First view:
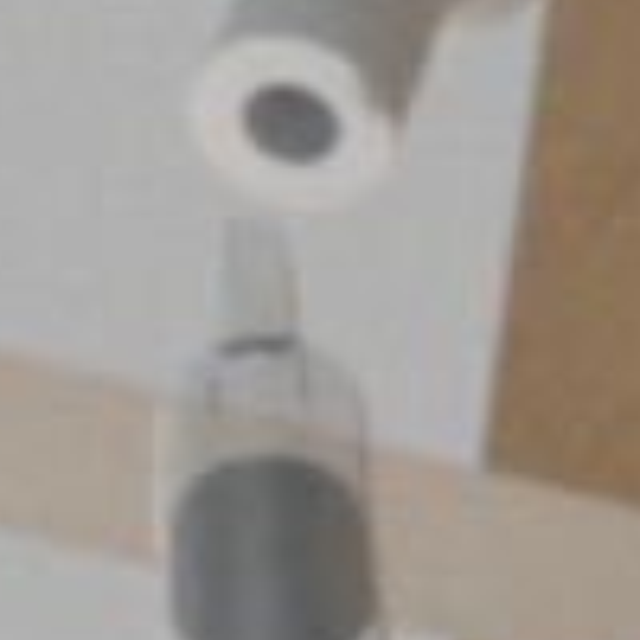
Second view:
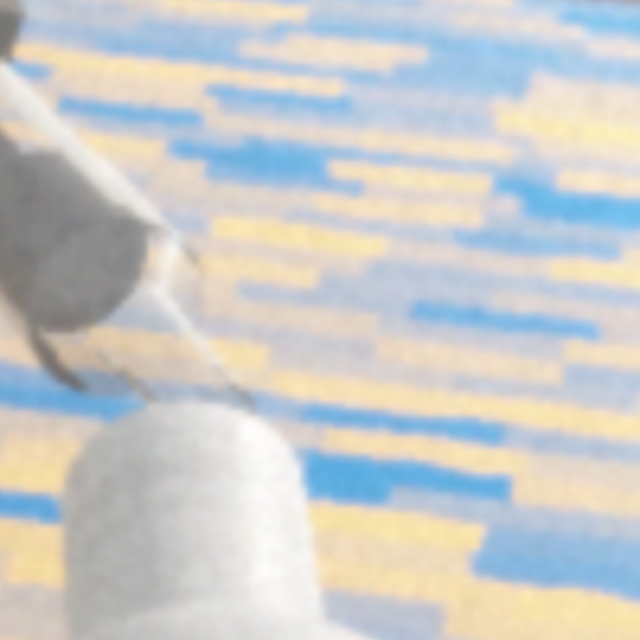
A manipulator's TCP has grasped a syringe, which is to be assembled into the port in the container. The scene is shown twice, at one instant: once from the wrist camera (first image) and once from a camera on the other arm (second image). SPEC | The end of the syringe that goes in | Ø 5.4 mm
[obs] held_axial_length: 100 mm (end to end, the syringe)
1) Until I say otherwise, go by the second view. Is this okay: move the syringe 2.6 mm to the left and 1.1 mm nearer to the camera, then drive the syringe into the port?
Not yet. Swing the syringe's tail end 16° to the right and 11° nearer to the camera, pivoting on its leading end. Then make that move, and slide it straight in.
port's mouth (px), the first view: (290, 124)
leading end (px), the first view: (251, 245)
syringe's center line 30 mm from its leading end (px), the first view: (268, 545)
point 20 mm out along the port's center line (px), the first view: (199, 339)
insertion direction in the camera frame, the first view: [0.32, -0.69, 0.64]
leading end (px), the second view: (219, 420)
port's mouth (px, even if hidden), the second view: (180, 500)
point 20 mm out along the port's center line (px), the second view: (158, 294)
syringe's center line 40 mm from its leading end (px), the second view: (21, 203)
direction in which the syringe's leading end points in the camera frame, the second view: [0.27, 0.39, -0.88]
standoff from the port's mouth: 8.3 mm
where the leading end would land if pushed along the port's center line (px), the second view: (231, 510)
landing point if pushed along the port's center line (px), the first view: (287, 159)
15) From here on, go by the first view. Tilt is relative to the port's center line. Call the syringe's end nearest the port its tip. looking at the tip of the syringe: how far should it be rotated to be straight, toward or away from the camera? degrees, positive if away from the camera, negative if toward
-15°
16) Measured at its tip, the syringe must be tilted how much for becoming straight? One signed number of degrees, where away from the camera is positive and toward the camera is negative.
-15°
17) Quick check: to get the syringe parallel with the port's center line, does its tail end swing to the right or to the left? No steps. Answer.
left
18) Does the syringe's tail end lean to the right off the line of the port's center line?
yes
